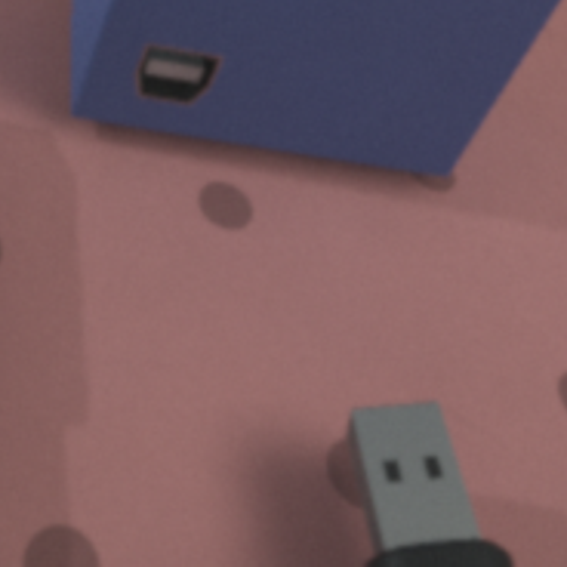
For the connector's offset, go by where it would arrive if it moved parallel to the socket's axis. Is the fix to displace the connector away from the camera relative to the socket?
No
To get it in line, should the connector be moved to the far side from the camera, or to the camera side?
To the camera side, 10.8 mm.
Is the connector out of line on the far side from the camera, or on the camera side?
On the far side from the camera, 10.8 mm.
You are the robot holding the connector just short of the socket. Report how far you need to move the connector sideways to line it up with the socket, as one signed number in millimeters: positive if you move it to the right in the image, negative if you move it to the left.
-15.7 mm
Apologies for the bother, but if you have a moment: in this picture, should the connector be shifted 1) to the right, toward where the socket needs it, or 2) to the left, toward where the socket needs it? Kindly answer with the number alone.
2
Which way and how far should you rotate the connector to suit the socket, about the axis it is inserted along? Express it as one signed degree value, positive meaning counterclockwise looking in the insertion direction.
-16°
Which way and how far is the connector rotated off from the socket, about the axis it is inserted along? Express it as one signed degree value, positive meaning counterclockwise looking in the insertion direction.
+16°
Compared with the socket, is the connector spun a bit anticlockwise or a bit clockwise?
anticlockwise
